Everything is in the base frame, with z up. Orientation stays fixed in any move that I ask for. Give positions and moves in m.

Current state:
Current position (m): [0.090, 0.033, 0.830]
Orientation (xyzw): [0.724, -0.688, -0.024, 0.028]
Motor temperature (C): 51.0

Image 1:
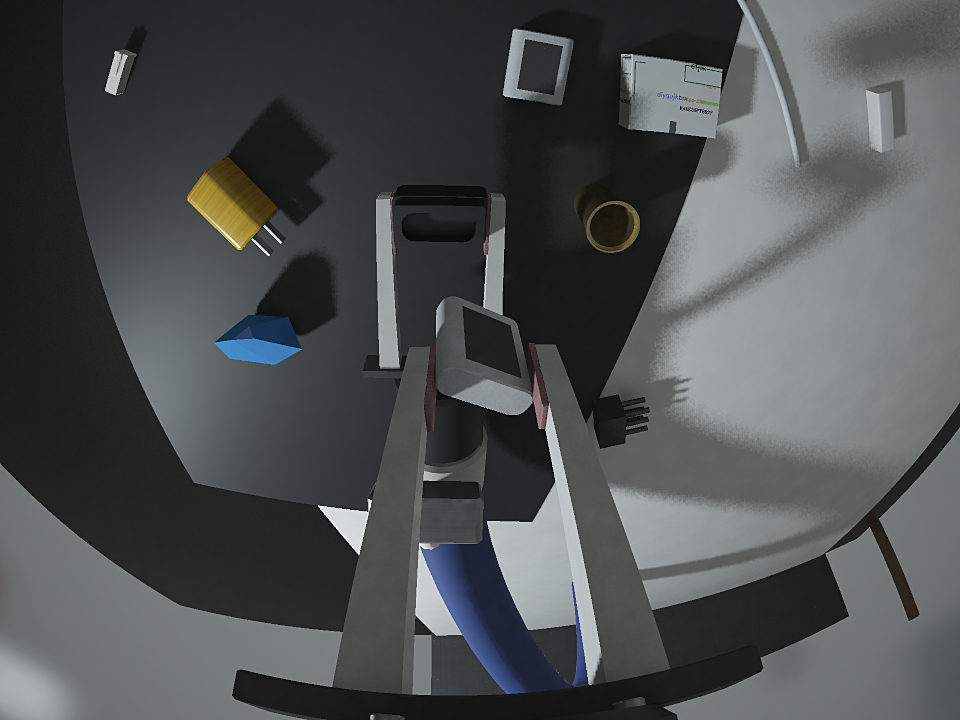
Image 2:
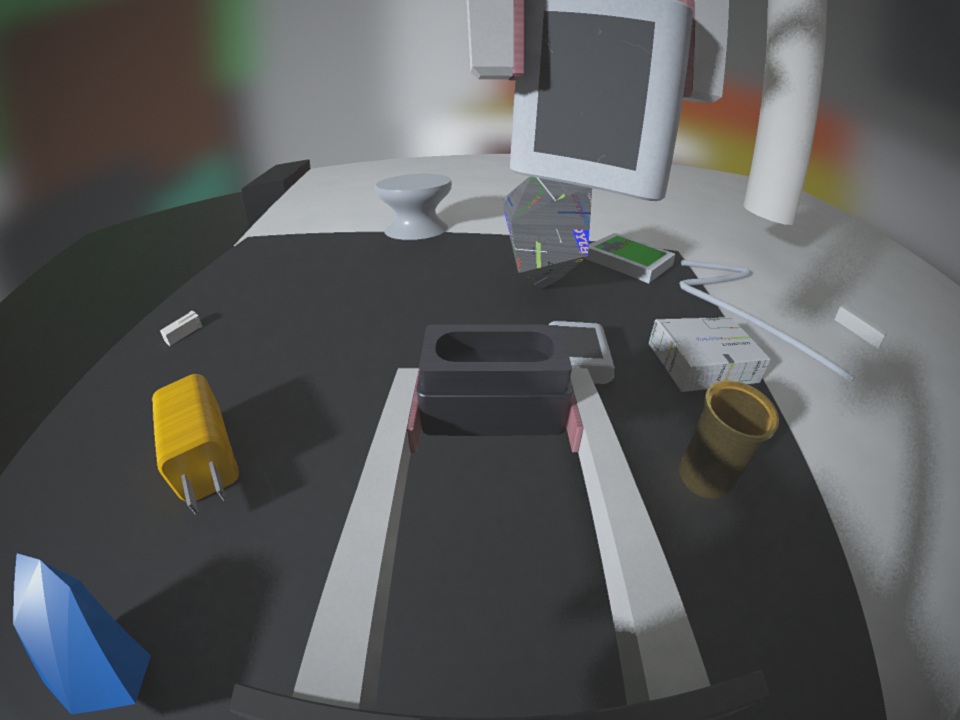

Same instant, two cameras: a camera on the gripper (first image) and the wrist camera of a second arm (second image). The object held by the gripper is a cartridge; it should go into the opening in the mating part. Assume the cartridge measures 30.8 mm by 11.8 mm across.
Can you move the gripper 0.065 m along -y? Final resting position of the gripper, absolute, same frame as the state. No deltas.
[0.090, -0.032, 0.830]
